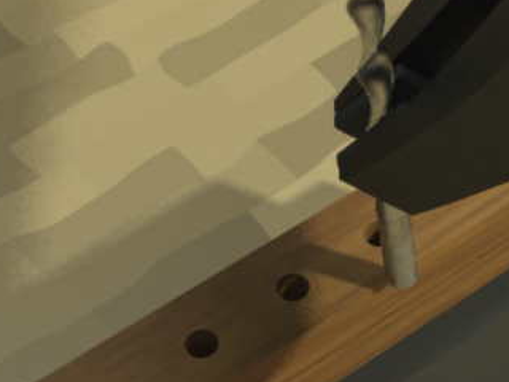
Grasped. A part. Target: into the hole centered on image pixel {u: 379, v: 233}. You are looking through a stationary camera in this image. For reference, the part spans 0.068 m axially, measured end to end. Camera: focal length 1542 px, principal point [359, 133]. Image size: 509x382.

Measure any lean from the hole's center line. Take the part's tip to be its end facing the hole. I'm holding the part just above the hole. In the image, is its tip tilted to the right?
Yes

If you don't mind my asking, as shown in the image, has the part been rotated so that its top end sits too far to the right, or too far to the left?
Its top end sits 5° too far to the left.

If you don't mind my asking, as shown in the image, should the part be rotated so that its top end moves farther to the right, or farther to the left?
Its top end should move 5° farther to the right.

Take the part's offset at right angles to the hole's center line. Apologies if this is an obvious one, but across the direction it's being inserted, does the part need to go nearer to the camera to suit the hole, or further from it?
further

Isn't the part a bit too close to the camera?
Yes

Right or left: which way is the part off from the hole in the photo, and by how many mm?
Right, 3.8 mm

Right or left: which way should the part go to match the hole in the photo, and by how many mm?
Left, 3.8 mm
